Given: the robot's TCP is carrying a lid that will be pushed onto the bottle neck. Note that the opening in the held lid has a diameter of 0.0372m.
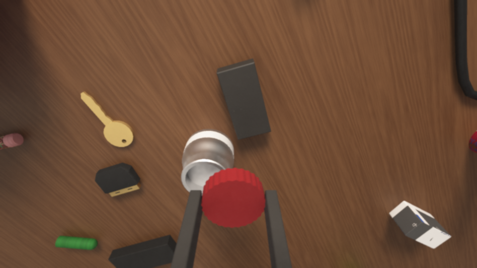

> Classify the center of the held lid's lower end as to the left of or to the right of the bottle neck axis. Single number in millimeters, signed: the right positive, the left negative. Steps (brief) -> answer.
Leading end at [233, 192], bottle neck at [205, 180]
Gap along the axis ≈ 16.2 mm
Pushed straight on, it lands at [233, 177]
Its miss has a component of 27.7 px to the right
Scale that way ≈ 1.35 px/mm
Offset = 27.7 / 1.35 = 20.5 mm
Answer: 20.5
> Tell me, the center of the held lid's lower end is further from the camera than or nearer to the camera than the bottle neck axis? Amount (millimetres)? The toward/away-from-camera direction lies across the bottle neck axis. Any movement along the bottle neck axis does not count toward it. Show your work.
Leading end at [233, 192], bottle neck at [205, 180]
Gap along the axis ≈ 16.2 mm
Pushed straight on, it lands at [233, 177]
Its miss has a component of 5.0 px nearer to the camera
Scale that way ≈ 1.06 px/mm
Offset = 5.0 / 1.06 = 4.7 mm
Answer: Nearer, 4.7 mm
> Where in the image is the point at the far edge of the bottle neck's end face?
[204, 197]
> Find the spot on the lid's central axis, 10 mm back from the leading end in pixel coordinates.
[233, 202]
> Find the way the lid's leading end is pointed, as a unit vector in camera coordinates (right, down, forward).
[-0.05, -0.48, 0.88]
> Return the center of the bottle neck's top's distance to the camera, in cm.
18.4 cm
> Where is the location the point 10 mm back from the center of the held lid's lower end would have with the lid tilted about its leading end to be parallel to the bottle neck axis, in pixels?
[233, 202]
